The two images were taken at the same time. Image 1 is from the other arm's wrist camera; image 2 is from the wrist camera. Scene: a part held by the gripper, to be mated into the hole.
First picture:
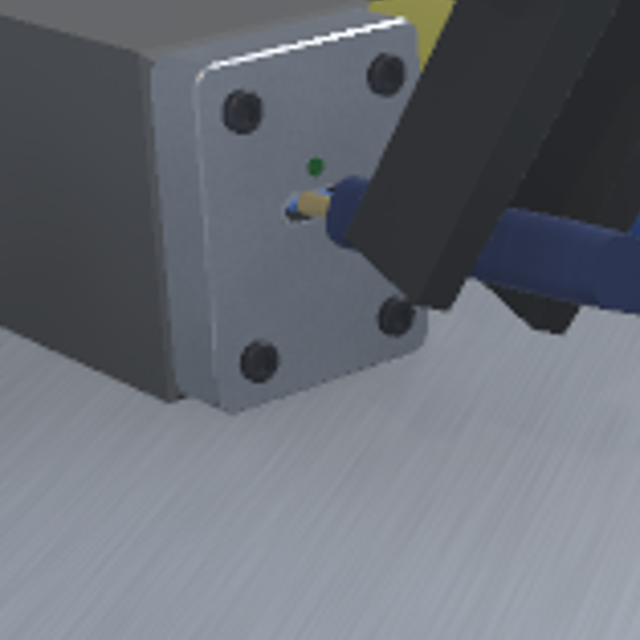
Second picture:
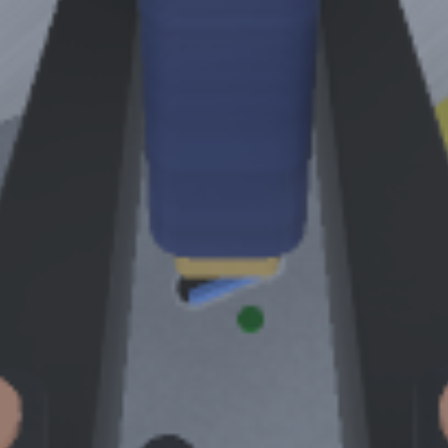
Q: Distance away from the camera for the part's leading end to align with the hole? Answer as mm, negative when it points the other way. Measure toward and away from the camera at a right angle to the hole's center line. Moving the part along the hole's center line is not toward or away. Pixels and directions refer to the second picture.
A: 0.0
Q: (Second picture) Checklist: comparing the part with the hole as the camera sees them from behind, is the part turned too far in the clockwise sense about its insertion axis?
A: Yes
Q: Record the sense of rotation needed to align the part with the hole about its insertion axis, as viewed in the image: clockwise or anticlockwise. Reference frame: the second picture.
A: anticlockwise
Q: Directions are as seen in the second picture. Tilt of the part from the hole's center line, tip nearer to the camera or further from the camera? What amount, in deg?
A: Further, 3.5°
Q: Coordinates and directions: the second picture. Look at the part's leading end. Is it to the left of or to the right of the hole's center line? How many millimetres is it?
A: Left, 0.1 mm
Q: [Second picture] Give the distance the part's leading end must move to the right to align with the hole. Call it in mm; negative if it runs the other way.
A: 0.1
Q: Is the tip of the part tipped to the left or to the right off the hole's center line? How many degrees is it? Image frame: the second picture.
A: Left, 0.3°
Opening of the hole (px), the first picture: (316, 204)
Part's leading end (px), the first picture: (324, 206)
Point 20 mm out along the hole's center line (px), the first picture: (436, 242)
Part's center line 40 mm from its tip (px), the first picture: (587, 265)
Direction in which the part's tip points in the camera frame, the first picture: [-0.62, -0.24, 0.74]
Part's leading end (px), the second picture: (227, 263)
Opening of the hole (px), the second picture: (228, 273)
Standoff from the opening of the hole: 1.3 mm
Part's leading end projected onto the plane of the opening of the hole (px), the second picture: (227, 273)
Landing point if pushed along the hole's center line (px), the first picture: (317, 204)
